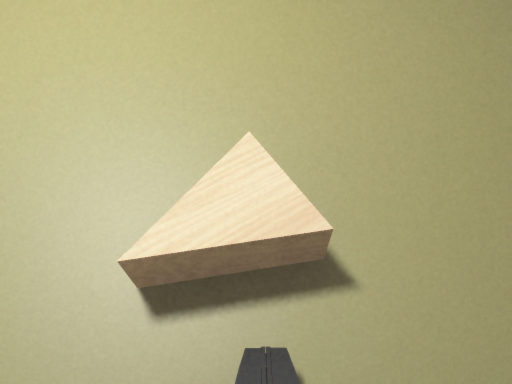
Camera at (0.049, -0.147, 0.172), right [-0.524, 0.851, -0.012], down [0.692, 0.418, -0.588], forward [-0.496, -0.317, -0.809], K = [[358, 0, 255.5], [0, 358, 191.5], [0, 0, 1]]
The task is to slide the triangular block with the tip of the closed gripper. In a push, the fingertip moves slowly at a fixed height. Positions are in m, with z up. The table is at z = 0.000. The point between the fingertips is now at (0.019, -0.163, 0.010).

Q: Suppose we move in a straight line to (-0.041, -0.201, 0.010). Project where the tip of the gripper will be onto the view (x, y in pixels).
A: (261, 212)

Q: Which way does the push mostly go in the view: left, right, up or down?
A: up

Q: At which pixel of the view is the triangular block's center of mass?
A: (237, 218)

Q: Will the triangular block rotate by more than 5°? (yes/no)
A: yes

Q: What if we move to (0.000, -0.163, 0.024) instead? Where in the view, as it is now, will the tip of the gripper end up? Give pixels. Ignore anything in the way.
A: (289, 304)

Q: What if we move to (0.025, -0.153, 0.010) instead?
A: (279, 380)
